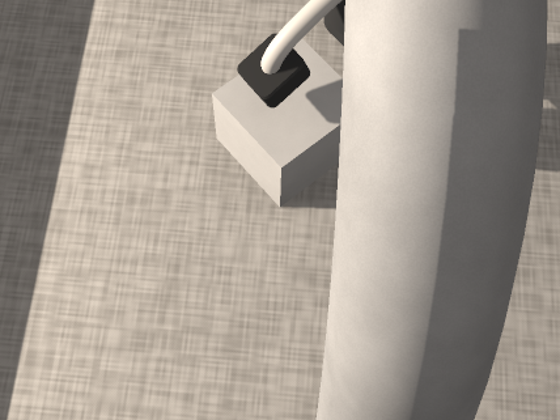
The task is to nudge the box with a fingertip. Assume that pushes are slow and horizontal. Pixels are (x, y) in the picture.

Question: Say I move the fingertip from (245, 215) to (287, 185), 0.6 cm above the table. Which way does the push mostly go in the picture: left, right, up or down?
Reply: right

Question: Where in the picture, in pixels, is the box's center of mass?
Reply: (288, 121)

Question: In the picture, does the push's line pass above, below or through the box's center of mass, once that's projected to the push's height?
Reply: Below it

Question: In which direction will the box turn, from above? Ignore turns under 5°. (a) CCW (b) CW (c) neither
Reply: a
